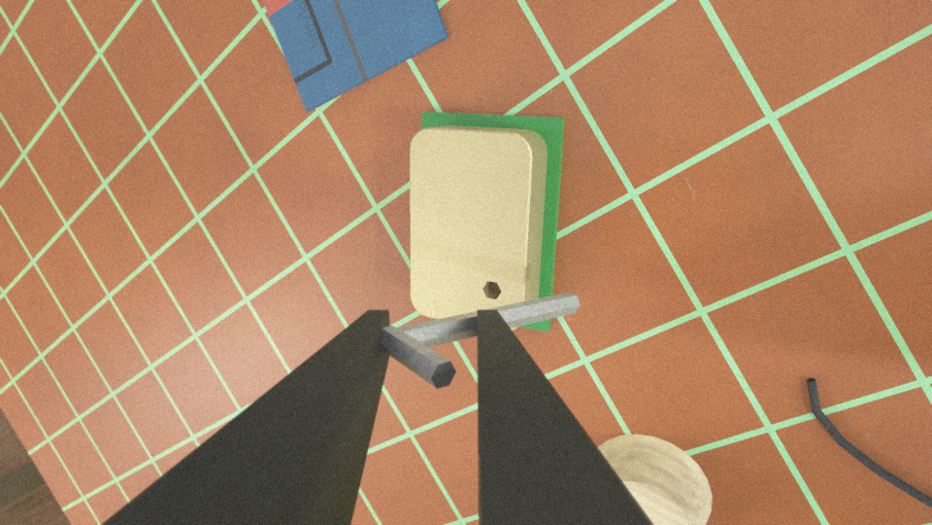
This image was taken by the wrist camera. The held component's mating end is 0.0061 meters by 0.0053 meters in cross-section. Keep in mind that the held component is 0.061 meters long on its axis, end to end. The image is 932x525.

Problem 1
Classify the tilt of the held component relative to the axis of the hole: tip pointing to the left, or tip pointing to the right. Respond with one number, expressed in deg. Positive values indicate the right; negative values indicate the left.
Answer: 30
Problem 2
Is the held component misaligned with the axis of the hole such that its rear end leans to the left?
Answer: yes
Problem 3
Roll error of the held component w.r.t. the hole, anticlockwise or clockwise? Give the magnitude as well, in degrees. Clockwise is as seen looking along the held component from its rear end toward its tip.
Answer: 1 degree anticlockwise
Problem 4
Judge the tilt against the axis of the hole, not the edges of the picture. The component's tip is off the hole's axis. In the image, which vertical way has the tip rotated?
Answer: Down
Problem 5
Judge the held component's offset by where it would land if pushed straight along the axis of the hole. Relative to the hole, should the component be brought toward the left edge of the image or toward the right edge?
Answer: It should be brought toward the left edge.
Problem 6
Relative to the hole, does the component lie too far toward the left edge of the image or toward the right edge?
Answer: It lies too far toward the right edge.
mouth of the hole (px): [491, 290]
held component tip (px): [573, 302]
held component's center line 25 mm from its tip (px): [506, 317]
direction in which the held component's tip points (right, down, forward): [0.80, -0.11, 0.59]
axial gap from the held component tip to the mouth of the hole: 10 mm
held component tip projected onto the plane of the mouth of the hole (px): [581, 292]
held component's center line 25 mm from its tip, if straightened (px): [548, 334]
